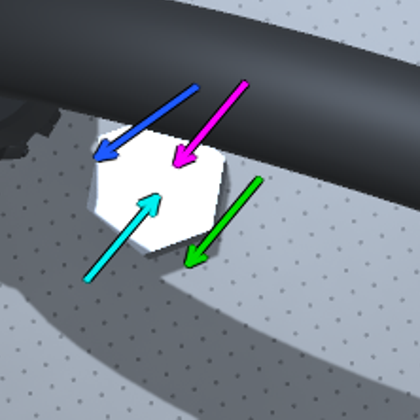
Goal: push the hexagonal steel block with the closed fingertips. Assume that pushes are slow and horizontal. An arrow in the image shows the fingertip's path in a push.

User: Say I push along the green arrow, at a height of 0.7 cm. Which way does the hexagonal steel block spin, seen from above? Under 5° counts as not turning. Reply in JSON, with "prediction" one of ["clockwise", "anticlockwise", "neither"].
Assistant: {"prediction": "clockwise"}
